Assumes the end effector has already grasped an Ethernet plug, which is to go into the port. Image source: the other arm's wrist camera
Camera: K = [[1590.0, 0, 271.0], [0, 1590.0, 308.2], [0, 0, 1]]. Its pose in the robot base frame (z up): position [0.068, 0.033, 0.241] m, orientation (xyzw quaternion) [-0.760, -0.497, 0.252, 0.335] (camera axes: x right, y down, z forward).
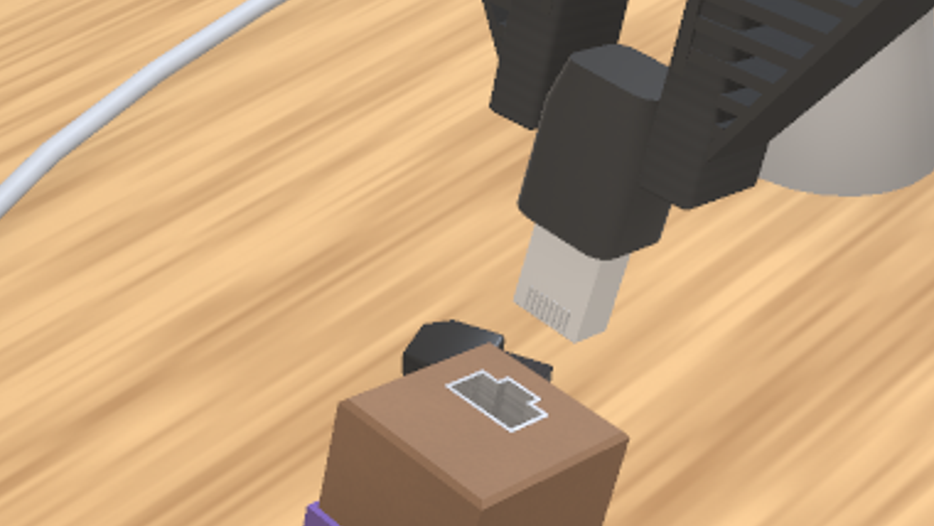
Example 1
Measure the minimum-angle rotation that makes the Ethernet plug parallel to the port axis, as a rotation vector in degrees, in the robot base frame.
[1, -2, 0]
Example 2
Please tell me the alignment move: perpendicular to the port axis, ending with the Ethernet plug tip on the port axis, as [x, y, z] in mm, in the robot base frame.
[-6.3, -2.0, 0.0]
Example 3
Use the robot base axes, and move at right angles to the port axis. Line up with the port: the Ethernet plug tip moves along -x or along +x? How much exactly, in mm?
-x, 6 mm
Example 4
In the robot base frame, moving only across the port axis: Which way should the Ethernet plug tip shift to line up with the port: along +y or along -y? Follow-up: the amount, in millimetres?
-y, 2 mm
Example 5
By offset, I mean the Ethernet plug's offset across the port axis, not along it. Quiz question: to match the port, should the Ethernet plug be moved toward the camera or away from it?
Away from it
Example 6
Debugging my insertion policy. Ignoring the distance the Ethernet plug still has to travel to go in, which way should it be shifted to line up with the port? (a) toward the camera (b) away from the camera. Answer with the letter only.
b
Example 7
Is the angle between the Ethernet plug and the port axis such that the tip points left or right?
left
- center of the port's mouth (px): [496, 400]
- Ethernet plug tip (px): [558, 317]
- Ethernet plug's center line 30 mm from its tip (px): [617, 125]
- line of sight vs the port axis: 57 degrees
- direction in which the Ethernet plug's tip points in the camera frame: [-0.16, 0.83, 0.54]
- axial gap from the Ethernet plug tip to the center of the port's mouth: 18 mm
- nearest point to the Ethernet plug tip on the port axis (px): [523, 295]
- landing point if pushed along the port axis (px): [529, 423]
